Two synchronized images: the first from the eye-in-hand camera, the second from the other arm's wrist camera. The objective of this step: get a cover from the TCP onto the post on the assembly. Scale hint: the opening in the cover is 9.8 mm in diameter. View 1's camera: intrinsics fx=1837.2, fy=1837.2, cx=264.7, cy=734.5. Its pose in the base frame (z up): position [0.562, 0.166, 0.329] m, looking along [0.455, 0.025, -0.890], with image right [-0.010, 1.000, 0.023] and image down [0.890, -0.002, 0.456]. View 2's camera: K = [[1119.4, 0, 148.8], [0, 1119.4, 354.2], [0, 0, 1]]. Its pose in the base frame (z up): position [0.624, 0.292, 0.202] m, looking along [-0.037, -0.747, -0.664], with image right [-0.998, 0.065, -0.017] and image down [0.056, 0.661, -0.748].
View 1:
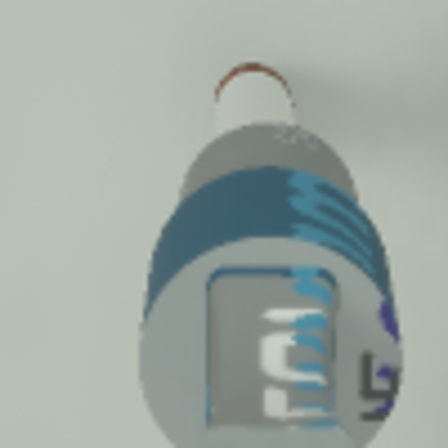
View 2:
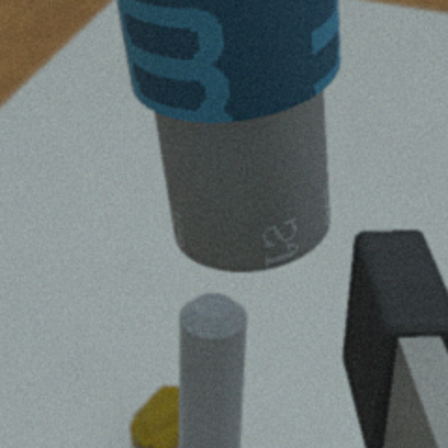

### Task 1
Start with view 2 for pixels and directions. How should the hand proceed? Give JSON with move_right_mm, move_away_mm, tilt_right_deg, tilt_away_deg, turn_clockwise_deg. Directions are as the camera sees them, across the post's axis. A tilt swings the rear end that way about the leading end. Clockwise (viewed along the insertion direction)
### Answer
{"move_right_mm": -4.7, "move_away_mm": -1.0, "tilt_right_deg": 8, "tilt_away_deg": 0, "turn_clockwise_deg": 0}

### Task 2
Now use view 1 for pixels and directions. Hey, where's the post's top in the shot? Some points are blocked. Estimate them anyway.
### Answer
[267, 232]

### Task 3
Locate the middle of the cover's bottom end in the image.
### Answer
[268, 213]

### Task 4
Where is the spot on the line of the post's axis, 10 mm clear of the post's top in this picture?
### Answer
[269, 250]

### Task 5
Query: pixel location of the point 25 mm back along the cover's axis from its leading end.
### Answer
[269, 294]

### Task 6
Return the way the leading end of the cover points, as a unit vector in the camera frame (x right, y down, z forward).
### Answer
[0.00, -0.57, 0.82]

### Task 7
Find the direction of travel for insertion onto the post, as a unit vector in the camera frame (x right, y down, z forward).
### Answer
[-0.02, -0.46, 0.89]

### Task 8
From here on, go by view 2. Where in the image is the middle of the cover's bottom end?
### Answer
[251, 226]

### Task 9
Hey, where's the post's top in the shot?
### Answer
[213, 305]

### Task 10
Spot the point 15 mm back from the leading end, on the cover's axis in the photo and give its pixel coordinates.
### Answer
[240, 126]

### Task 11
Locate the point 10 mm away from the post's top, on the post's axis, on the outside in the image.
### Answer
[215, 246]

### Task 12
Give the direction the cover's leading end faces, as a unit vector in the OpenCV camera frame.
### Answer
[0.15, 0.75, 0.65]

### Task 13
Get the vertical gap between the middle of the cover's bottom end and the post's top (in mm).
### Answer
13

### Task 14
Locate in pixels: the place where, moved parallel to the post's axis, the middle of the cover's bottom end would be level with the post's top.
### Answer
[247, 301]

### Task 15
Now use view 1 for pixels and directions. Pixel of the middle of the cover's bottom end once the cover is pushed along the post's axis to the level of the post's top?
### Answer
[265, 191]
